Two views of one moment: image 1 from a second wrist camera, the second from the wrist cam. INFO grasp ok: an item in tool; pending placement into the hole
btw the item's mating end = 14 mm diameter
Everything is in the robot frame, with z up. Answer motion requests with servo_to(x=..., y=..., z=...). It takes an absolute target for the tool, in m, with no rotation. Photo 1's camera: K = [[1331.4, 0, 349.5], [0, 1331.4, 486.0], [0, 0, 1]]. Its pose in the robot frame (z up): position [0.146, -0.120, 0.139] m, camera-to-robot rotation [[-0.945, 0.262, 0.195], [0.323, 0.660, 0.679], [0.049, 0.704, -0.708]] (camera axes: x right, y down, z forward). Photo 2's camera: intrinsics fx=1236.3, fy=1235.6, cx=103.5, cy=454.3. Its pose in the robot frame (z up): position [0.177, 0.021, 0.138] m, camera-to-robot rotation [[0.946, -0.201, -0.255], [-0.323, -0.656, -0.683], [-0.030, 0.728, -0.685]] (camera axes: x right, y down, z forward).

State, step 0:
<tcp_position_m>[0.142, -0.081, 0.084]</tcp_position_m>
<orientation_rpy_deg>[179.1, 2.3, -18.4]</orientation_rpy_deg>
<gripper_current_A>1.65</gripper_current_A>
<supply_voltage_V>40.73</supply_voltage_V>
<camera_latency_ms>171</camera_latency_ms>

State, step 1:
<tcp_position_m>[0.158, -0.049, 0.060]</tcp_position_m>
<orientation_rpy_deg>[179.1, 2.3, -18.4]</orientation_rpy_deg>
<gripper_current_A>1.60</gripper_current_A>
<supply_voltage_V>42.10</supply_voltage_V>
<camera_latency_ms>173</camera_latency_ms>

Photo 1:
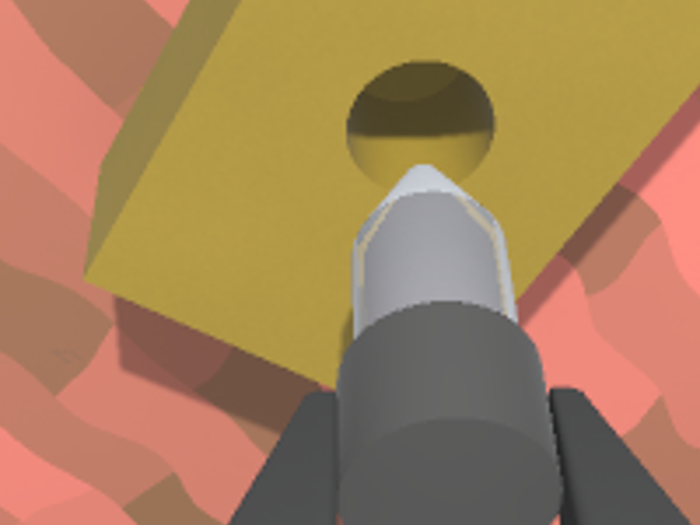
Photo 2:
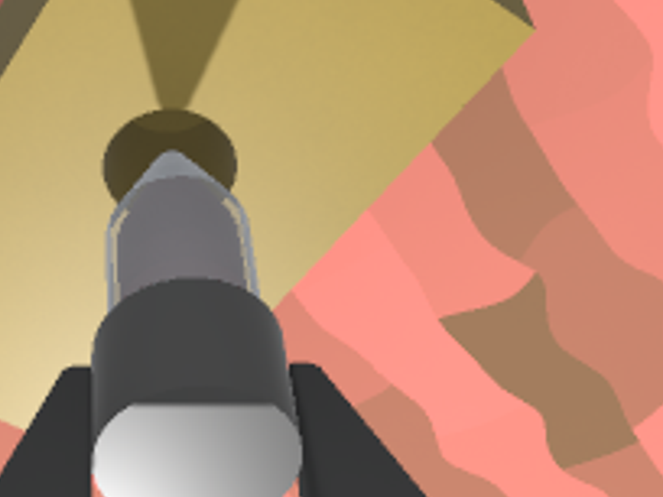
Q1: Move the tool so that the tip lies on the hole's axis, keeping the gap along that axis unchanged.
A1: servo_to(x=0.157, y=-0.052, z=0.060)

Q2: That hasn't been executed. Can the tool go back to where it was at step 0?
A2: servo_to(x=0.142, y=-0.081, z=0.084)
